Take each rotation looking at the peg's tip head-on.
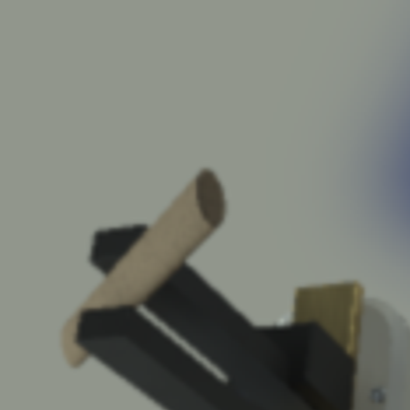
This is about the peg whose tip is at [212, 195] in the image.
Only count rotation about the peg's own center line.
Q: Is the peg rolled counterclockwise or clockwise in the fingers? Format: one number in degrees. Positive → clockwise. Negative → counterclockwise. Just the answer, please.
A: -17

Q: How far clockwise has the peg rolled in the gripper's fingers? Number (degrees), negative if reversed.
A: -17
